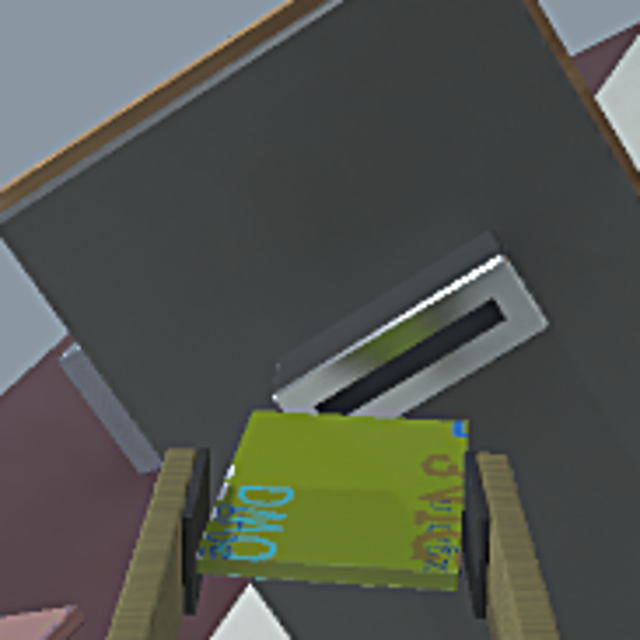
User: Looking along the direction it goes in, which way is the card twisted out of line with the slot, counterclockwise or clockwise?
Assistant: It's twisted 33° clockwise out of line.
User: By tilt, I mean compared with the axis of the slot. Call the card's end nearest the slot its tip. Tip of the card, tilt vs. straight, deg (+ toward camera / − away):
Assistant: 3°
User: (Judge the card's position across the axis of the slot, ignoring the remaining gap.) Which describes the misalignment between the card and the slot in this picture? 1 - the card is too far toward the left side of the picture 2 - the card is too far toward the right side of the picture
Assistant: 1
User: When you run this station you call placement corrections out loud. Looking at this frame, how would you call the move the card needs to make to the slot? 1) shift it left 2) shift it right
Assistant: 2
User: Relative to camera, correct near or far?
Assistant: Near
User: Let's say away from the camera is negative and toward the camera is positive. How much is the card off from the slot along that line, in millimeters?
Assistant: -3.0 mm
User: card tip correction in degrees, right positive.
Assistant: -6
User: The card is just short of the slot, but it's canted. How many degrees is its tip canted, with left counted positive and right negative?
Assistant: -6°
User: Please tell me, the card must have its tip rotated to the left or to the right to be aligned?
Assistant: To the left.
